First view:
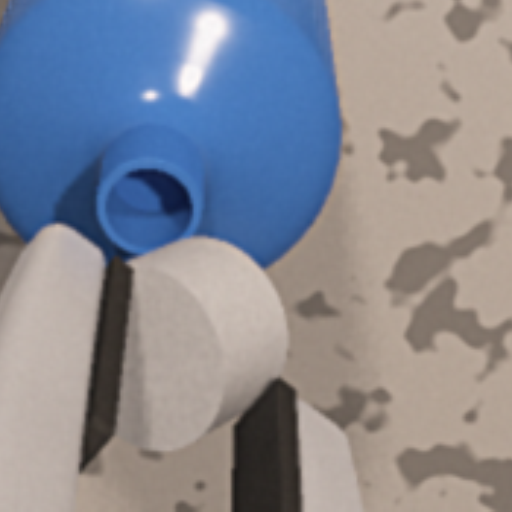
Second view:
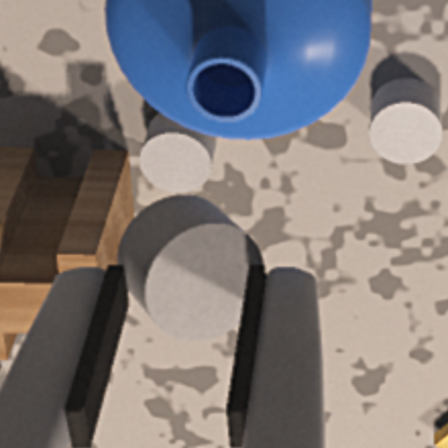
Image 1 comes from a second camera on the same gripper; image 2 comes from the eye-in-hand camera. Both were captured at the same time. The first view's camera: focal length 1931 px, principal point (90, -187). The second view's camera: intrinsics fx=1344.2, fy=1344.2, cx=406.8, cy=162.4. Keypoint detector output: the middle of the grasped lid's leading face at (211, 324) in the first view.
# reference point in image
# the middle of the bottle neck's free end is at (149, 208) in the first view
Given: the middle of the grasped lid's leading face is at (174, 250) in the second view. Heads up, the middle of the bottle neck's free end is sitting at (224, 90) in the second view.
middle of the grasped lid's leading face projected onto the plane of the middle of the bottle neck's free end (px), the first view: (215, 183)
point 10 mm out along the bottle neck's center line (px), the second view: (216, 124)
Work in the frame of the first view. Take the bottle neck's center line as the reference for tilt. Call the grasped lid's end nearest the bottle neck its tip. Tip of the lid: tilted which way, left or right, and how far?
31° to the right
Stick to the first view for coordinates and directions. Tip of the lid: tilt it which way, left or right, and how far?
31° to the left
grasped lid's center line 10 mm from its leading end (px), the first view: (155, 352)
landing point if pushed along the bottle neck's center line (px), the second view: (203, 129)
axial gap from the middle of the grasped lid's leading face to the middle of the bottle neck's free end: 0.032 m
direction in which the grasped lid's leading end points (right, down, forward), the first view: [0.57, -0.04, 0.82]
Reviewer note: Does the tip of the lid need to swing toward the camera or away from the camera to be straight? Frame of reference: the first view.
The tip needs to swing 9° toward the camera.
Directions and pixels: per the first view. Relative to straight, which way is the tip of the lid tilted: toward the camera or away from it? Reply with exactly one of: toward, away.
away
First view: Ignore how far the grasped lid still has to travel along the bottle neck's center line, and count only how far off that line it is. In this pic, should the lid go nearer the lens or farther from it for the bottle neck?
Farther
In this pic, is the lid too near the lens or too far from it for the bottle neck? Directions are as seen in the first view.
Too near
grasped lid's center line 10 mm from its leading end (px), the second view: (201, 277)
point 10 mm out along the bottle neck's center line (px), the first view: (144, 248)
